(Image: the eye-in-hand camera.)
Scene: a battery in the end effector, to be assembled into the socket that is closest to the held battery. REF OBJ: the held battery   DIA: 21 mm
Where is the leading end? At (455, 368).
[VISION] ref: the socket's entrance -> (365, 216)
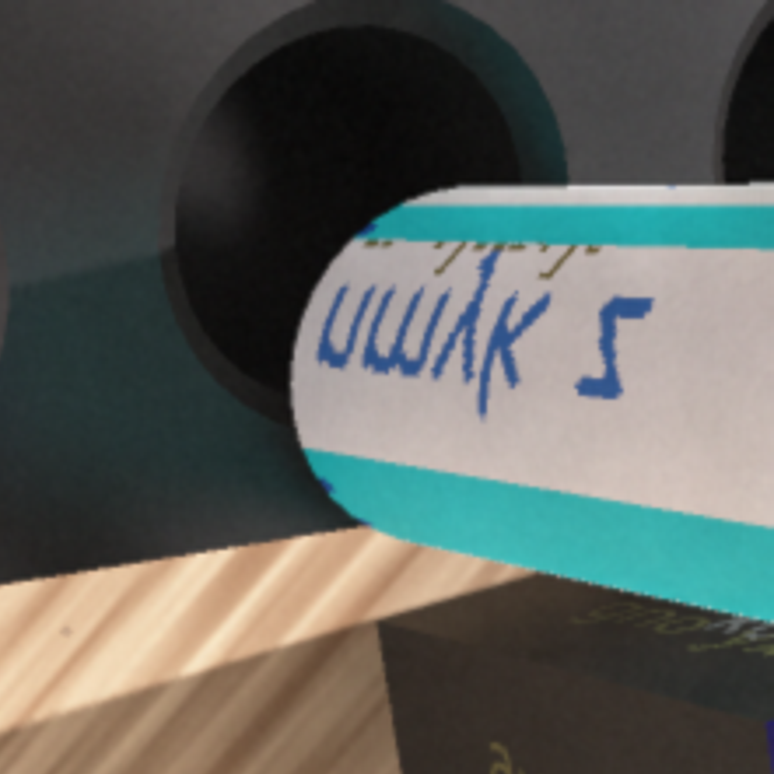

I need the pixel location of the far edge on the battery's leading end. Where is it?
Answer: (618, 375)
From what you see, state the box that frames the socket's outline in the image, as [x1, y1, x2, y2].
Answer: [189, 23, 538, 404]
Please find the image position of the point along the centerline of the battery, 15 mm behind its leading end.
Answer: (601, 383)
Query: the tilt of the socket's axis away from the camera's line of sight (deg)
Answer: 28
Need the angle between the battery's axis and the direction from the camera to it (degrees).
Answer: 30
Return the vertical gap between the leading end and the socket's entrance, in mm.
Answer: 1.5
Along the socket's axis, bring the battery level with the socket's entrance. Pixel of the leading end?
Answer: (442, 367)
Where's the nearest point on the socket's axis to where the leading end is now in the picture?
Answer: (378, 216)
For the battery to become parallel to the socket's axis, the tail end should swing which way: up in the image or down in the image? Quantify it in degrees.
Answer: 0°
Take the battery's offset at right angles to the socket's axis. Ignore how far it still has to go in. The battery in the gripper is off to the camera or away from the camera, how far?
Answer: Away from the camera, 6.0 mm.
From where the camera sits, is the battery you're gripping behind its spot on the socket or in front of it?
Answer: Behind
